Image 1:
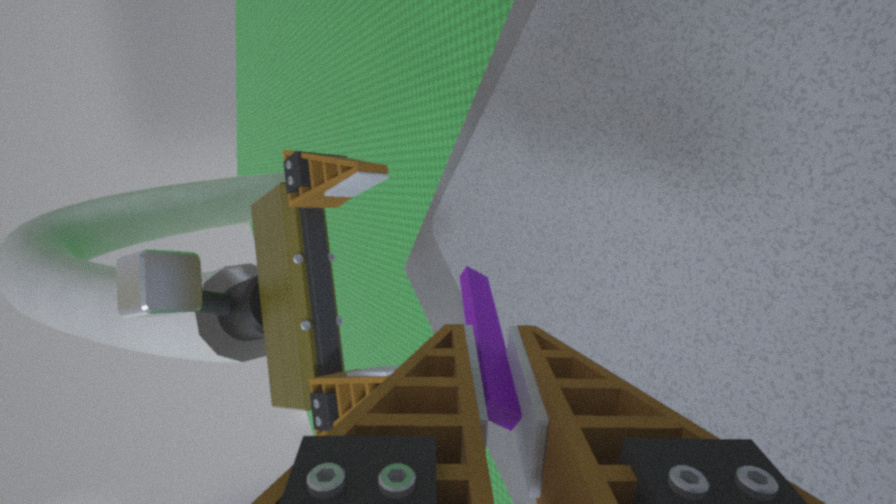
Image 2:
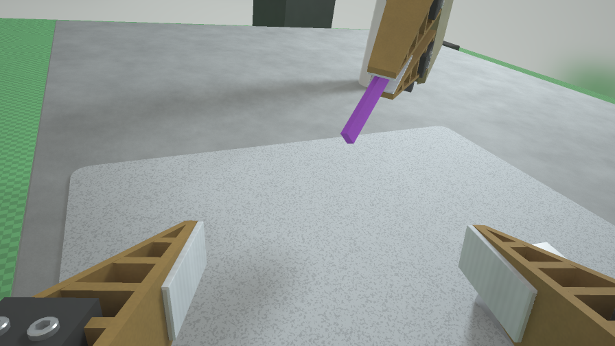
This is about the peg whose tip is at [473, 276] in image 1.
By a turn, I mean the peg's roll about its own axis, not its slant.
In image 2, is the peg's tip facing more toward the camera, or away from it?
Toward
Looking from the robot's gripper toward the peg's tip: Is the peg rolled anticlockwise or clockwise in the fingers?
Clockwise
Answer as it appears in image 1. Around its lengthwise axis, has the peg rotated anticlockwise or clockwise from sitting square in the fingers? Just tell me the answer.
Clockwise
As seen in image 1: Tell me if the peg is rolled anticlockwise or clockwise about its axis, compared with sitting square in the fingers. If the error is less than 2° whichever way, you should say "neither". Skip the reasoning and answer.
Clockwise
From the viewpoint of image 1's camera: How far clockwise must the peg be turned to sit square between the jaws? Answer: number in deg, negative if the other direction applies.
-29
